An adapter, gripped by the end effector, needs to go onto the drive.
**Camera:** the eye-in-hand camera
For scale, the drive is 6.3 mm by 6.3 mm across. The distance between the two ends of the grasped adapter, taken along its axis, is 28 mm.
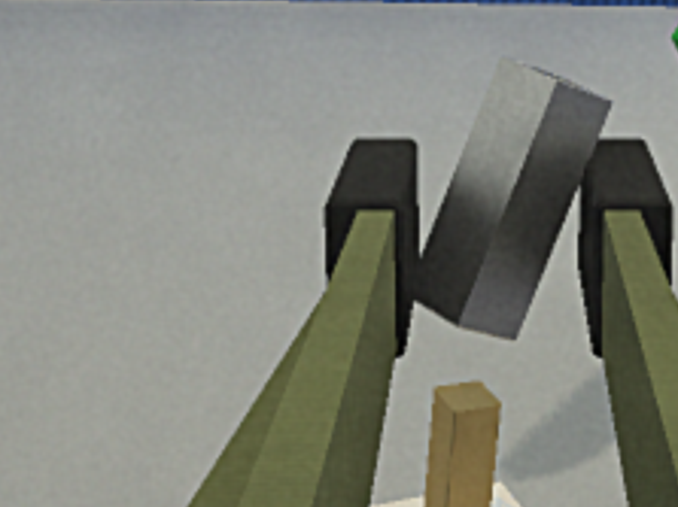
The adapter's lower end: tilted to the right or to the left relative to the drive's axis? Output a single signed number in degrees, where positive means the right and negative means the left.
-17
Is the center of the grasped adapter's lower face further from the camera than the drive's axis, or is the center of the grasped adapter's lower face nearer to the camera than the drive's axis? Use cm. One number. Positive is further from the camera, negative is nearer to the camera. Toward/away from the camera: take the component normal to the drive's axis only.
-0.57
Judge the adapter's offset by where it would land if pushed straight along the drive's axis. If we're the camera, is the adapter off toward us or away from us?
toward us
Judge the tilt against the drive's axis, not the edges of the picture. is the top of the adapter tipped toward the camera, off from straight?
no
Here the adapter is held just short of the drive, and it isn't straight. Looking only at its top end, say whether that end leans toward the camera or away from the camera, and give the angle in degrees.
Away from the camera, 8°
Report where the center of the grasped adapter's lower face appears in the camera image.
(462, 311)
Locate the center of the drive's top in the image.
(467, 395)
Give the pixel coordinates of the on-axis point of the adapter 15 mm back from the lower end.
(512, 188)
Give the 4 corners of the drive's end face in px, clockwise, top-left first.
(432, 387), (479, 380), (502, 404), (453, 412)
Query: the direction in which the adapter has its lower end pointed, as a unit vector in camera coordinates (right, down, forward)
[-0.37, 0.93, 0.01]
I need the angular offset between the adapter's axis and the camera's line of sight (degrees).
75 deg
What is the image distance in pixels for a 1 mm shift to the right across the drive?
8.4
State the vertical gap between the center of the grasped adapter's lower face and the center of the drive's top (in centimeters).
1.31 cm
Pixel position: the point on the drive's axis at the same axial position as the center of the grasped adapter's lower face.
(476, 292)
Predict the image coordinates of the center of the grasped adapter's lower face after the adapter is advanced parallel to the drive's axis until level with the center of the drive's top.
(452, 418)
